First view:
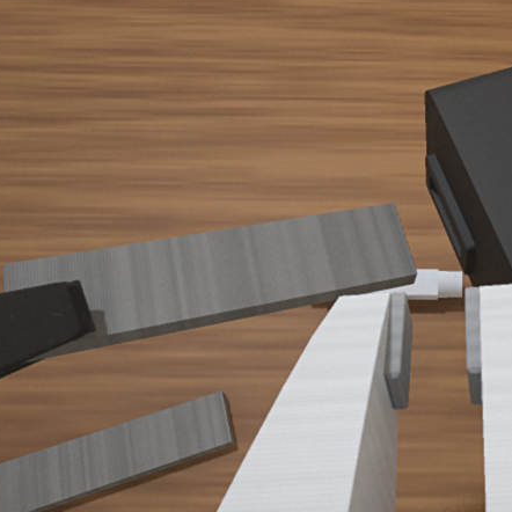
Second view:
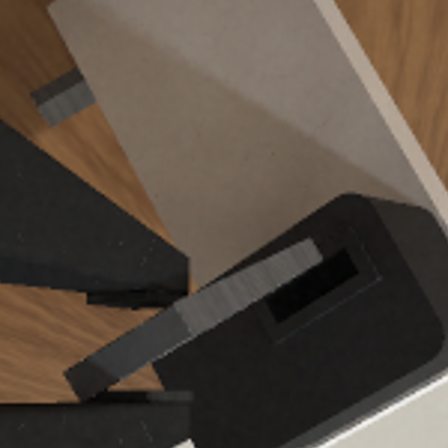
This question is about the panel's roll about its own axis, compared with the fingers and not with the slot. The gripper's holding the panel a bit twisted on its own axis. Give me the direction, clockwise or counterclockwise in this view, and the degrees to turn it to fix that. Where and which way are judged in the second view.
Clockwise, 28°

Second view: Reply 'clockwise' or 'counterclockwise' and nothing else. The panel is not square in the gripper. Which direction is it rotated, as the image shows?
counterclockwise

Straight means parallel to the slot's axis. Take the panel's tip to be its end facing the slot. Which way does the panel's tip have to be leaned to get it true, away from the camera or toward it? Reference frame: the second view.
Toward

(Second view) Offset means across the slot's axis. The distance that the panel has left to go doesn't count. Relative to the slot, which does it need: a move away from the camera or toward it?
toward

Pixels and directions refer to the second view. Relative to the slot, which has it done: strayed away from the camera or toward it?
away

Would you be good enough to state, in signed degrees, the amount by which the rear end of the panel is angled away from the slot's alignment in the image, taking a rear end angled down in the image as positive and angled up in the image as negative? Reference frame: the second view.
+8°

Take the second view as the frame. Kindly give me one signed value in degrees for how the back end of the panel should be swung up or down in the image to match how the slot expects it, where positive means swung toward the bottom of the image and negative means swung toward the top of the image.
-8°

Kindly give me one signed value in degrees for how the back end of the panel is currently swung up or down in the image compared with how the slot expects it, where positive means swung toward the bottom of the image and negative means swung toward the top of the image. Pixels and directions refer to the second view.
+8°

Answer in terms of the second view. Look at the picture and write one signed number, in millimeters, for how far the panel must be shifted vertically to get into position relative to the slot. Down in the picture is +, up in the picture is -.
+3 mm

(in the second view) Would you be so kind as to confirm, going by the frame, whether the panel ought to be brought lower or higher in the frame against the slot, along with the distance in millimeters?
Lower, 3 mm

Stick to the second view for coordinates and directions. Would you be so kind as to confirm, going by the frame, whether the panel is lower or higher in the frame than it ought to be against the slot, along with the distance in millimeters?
Higher, 3 mm
